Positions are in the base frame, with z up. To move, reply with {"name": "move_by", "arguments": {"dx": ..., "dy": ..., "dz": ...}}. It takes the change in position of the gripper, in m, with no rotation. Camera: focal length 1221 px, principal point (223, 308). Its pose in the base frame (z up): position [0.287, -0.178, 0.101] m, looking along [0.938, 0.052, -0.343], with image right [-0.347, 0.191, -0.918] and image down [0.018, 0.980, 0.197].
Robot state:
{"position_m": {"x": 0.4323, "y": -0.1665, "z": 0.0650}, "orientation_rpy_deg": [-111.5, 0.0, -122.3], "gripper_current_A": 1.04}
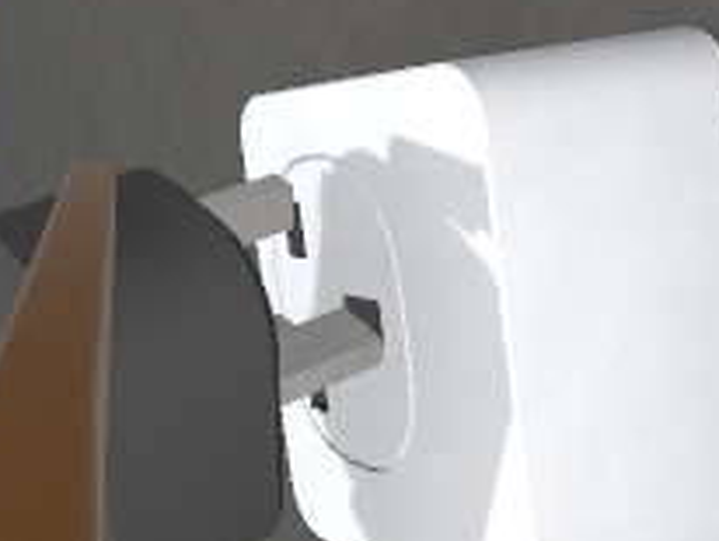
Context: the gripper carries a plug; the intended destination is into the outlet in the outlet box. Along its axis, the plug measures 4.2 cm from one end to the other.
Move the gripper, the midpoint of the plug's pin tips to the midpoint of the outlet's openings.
{"name": "move_by", "arguments": {"dx": 0.0048, "dy": 0.0017, "dz": -0.0029}}
